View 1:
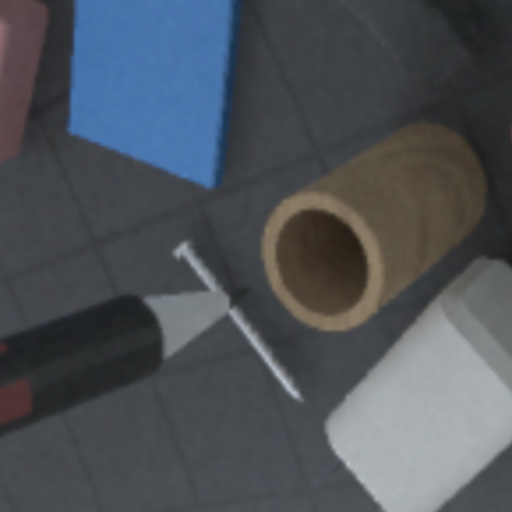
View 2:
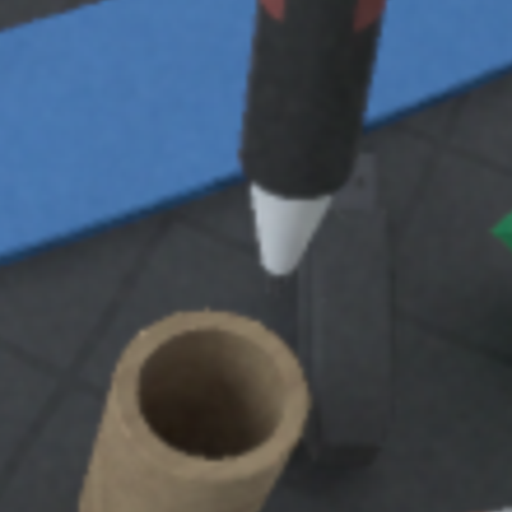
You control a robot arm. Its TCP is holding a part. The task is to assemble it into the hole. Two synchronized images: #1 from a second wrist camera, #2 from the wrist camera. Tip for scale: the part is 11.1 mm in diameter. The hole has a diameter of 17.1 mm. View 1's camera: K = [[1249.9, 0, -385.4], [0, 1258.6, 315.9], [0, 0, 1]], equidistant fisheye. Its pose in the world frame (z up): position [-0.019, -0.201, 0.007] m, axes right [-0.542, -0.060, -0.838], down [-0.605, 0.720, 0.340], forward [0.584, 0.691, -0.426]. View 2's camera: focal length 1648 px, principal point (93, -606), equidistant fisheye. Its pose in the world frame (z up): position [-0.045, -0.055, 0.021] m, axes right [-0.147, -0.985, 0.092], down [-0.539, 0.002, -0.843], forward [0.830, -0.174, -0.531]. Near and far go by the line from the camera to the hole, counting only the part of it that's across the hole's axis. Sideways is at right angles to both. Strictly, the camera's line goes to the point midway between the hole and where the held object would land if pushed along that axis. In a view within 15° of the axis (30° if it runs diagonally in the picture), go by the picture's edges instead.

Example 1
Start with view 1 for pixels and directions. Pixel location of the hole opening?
(321, 262)
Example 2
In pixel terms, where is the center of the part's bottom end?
(247, 291)
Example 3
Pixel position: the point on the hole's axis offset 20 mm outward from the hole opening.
(256, 307)
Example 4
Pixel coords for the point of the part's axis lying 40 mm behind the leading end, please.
(32, 375)
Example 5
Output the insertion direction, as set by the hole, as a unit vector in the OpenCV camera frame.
[0.84, -0.34, 0.43]
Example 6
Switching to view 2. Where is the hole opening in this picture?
(211, 393)
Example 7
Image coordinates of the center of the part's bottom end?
(274, 293)
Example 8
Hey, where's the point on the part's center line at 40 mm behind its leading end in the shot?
(317, 27)
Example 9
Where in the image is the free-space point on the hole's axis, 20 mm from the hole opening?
(240, 320)
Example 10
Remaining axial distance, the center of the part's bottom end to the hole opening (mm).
23.0 mm
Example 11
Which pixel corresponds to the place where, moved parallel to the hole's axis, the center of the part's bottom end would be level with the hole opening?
(238, 379)
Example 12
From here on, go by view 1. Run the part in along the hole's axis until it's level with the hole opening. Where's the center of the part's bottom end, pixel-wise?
(323, 241)
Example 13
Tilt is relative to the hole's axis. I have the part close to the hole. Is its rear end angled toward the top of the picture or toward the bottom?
Top
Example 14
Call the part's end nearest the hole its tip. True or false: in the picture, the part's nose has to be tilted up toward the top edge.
True
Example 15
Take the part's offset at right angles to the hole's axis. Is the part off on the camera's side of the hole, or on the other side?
the camera's side
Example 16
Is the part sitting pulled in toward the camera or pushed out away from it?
Pulled in toward the camera, 2.5 mm.
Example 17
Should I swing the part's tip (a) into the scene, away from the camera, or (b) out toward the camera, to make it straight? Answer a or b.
a
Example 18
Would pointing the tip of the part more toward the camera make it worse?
Yes
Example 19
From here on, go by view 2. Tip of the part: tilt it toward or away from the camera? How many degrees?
Away, 7°
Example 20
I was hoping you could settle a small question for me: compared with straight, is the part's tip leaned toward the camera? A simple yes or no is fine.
Yes
